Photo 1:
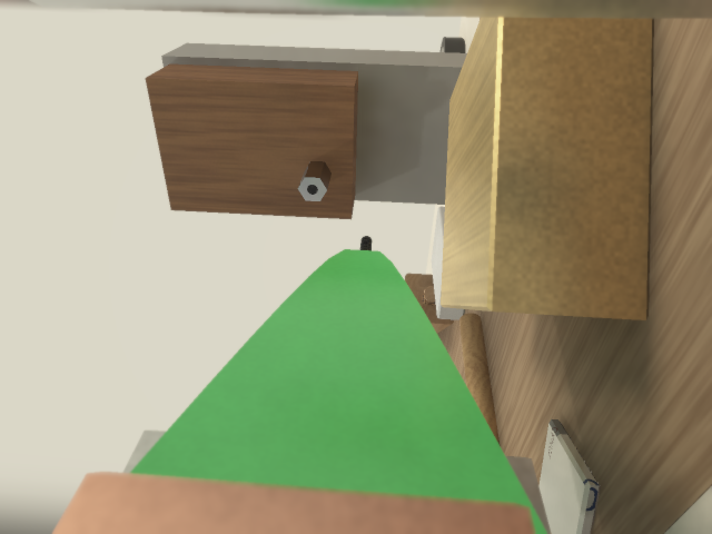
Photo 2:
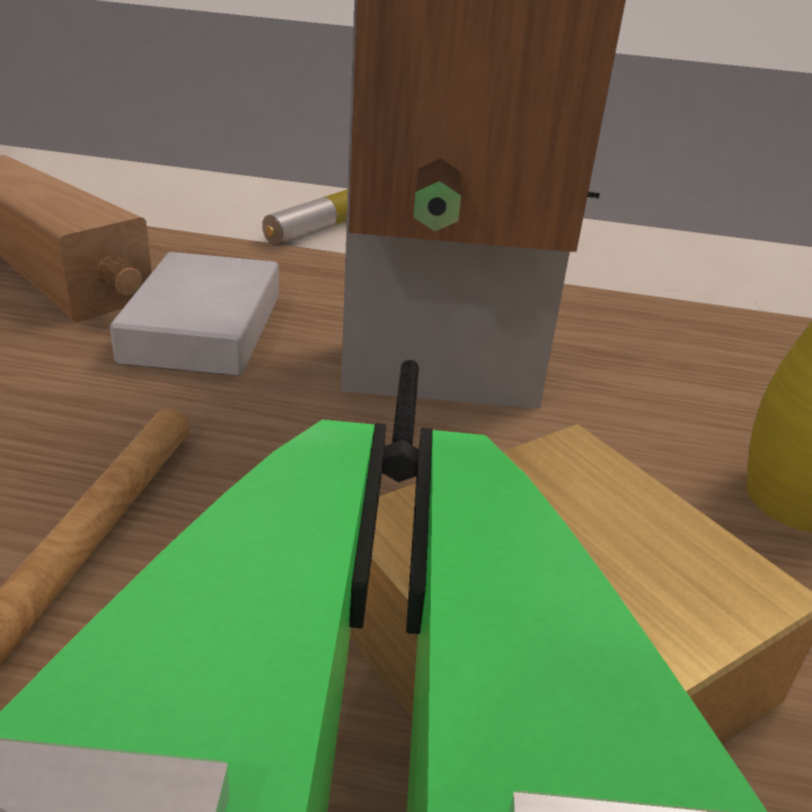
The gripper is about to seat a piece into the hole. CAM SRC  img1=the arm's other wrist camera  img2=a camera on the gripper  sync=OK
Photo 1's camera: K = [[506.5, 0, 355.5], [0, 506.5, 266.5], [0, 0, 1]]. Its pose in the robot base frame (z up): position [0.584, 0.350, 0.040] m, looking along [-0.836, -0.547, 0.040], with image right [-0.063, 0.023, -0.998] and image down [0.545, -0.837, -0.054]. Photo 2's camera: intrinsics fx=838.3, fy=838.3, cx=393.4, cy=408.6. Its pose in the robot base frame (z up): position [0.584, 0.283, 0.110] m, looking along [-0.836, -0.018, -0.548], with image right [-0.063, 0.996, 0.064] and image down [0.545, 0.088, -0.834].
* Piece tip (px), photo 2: [409, 366]
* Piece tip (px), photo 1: [366, 240]
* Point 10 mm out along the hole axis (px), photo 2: [435, 227]
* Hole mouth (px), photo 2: [437, 206]
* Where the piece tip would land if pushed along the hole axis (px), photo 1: [370, 198]
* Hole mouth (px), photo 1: [312, 189]
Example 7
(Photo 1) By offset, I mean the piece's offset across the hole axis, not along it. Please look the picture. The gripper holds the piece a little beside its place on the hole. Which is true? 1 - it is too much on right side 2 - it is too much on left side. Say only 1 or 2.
1
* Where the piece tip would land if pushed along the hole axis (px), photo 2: [416, 298]
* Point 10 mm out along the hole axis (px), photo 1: [307, 203]
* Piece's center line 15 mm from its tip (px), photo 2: [404, 419]
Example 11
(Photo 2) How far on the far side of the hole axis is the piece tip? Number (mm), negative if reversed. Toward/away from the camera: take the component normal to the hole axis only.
17.7
